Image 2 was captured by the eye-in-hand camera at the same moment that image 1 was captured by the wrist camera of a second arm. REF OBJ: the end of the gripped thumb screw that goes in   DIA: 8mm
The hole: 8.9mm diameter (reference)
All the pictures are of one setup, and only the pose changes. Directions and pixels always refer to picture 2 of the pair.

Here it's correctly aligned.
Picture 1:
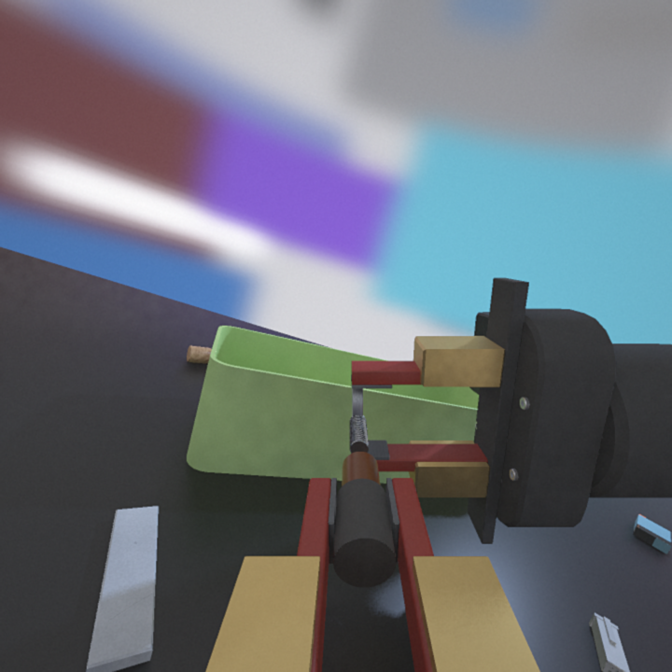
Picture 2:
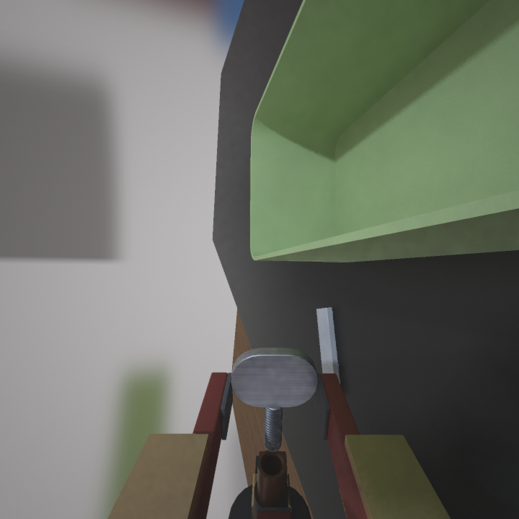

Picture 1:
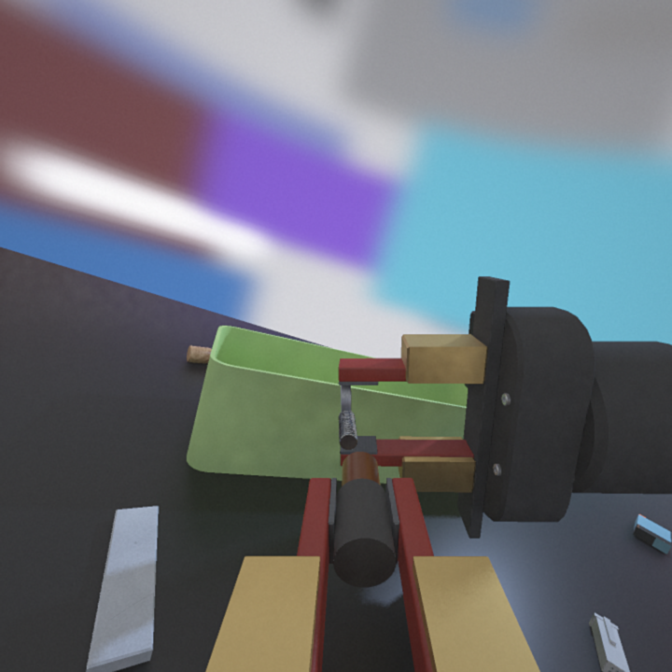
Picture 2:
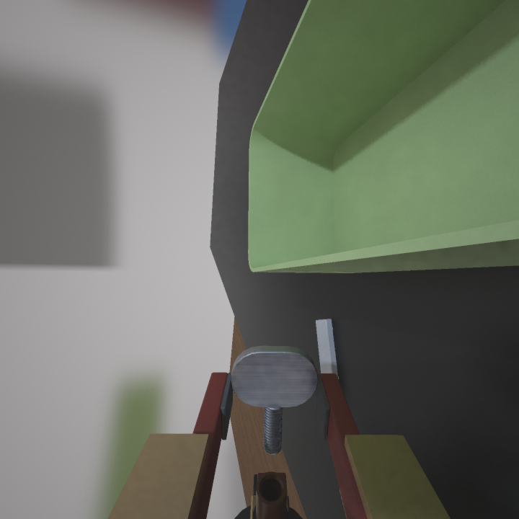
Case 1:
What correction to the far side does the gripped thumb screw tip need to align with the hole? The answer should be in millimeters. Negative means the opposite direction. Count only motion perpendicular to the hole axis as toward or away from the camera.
-4.3
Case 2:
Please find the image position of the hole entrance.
(271, 487)

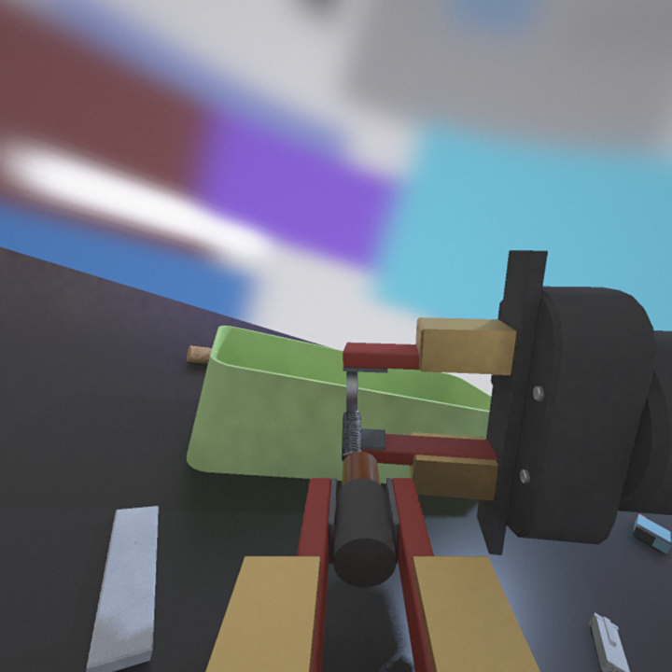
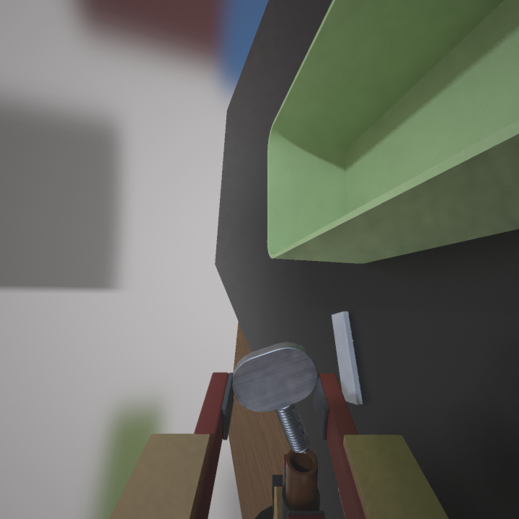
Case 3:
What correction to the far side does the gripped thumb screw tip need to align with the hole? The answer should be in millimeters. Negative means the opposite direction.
-3.0
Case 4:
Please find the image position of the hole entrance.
(302, 460)

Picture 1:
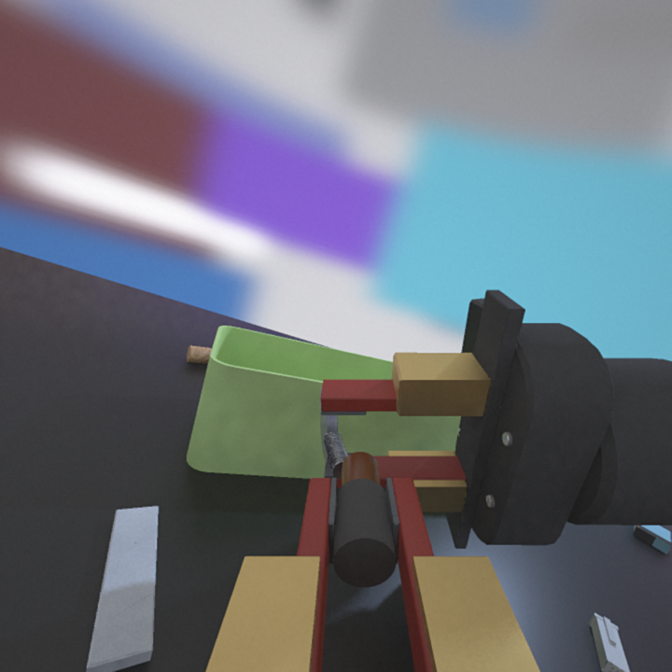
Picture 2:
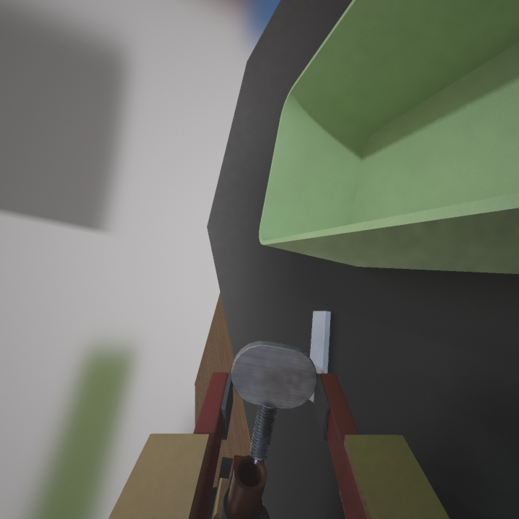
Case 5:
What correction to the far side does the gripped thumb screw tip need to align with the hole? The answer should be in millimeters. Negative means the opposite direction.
-7.1
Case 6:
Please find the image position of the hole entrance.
(250, 472)

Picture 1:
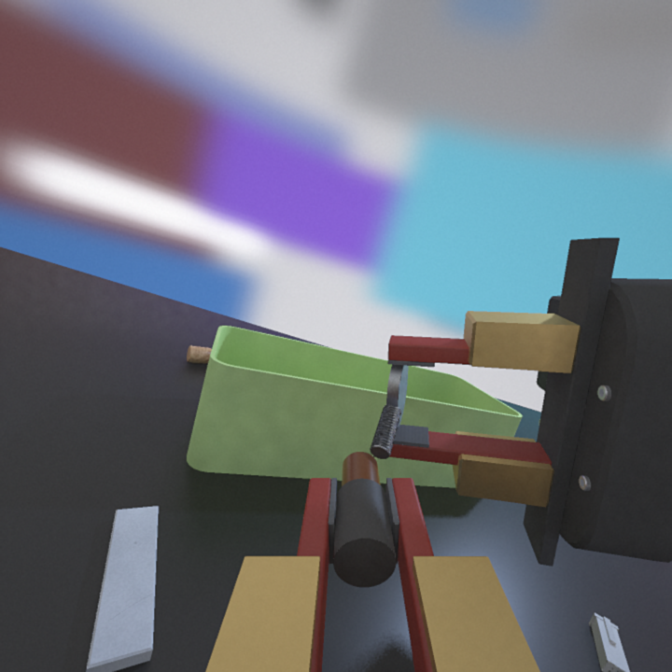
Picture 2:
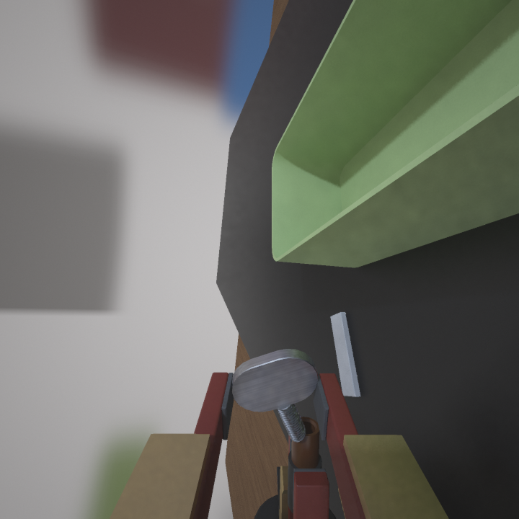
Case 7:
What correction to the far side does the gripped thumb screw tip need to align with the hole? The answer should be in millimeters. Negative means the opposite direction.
7.9
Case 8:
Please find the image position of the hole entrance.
(305, 425)
